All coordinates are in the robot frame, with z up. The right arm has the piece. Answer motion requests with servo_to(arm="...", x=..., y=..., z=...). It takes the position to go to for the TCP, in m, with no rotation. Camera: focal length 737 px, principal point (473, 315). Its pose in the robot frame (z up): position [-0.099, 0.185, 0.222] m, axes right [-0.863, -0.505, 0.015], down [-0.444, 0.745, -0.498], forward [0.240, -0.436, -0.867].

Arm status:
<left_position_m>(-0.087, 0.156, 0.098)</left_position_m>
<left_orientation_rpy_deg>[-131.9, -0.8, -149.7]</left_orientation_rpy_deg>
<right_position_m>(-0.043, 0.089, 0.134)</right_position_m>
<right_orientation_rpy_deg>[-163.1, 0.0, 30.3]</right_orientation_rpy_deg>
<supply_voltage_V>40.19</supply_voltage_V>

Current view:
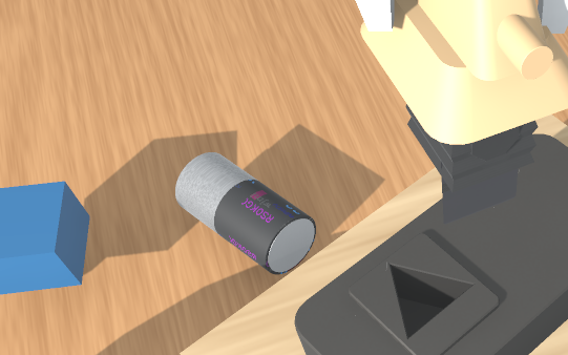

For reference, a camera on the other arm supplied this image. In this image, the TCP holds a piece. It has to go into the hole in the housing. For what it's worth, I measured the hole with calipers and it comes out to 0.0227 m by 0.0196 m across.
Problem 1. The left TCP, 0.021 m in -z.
servo_to(arm="left", x=-0.087, y=0.156, z=0.077)
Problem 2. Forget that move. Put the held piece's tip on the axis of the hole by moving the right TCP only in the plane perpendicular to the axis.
servo_to(arm="right", x=-0.038, y=0.103, z=0.134)
